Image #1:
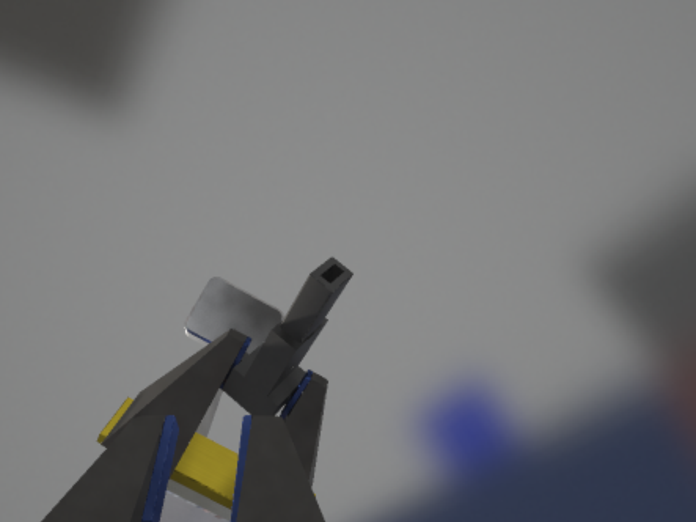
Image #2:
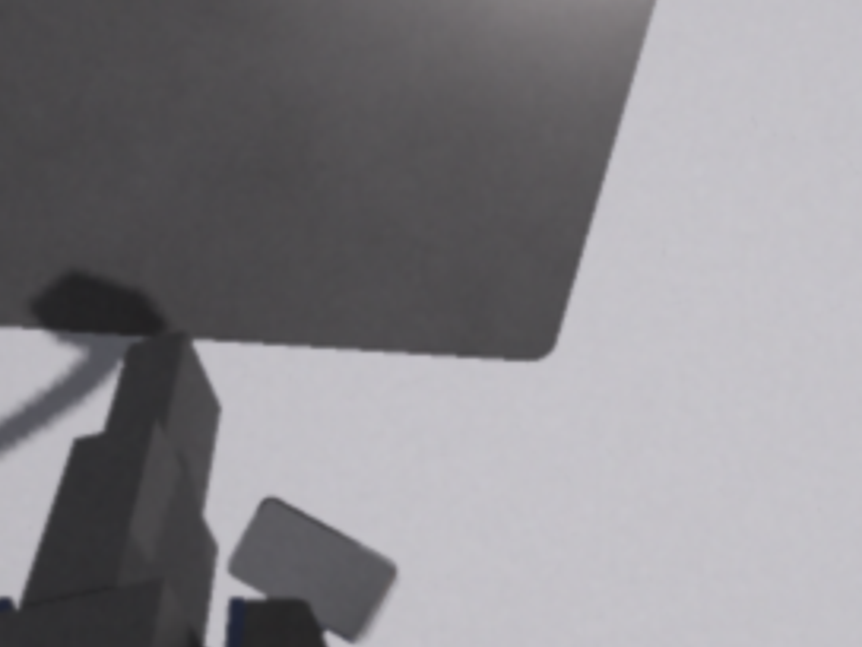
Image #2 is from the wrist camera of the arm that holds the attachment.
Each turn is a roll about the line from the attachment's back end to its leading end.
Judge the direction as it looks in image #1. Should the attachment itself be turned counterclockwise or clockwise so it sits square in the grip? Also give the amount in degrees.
16 deg counterclockwise

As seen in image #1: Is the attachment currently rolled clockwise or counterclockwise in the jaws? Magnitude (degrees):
16 deg clockwise

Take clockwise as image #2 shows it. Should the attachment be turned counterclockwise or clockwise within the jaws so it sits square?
Clockwise
